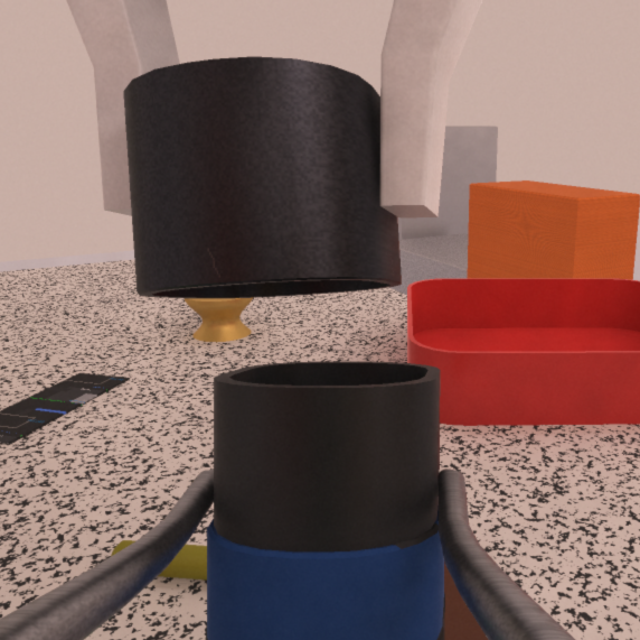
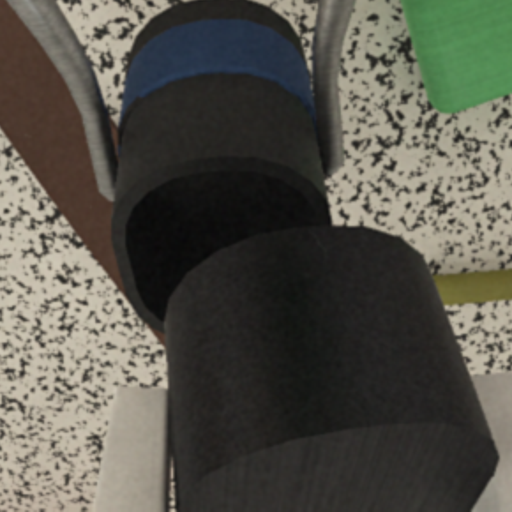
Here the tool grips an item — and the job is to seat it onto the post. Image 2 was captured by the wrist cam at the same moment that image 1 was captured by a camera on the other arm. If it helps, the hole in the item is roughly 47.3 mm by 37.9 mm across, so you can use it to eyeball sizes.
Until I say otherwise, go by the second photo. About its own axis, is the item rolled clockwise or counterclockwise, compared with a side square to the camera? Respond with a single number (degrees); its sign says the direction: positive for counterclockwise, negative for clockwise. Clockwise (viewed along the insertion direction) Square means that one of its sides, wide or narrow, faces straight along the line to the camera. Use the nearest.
-12
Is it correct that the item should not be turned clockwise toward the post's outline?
Yes
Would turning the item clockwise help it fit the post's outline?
No.
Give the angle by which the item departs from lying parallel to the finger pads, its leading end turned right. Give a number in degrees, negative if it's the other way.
-4
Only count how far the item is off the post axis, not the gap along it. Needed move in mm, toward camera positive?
4.3 mm
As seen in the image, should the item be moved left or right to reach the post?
Left
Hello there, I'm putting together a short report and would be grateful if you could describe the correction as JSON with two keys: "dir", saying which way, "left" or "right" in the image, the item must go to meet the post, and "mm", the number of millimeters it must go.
{"dir": "left", "mm": 11.0}
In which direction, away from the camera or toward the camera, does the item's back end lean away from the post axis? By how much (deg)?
1° away
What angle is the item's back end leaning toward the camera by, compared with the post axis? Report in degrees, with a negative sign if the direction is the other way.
-1
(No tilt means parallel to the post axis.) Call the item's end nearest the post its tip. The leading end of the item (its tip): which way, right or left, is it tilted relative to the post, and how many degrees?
Left, 4°
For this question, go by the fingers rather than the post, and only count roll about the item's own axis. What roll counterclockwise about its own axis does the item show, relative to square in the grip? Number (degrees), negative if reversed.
0
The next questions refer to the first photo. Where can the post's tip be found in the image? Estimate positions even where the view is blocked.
(335, 372)
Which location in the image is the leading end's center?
(280, 290)
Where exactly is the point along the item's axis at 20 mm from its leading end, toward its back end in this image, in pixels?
(273, 181)
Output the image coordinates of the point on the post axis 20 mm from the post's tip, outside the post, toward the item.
(335, 258)
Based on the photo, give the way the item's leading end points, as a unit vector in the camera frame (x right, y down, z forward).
[0.07, 1.00, 0.00]
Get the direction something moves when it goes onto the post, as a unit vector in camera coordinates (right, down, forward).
[-0.01, 1.00, 0.02]
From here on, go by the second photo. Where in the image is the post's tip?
(225, 262)
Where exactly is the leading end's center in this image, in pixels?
(297, 339)
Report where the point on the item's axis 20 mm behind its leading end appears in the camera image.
(319, 444)
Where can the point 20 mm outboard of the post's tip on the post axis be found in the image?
(228, 355)
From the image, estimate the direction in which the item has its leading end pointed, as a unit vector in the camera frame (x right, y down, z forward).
[-0.07, -0.53, 0.84]
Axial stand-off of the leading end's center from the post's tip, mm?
14.5 mm
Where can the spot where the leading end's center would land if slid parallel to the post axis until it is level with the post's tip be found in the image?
(290, 274)
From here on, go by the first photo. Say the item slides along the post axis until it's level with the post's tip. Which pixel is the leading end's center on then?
(280, 369)
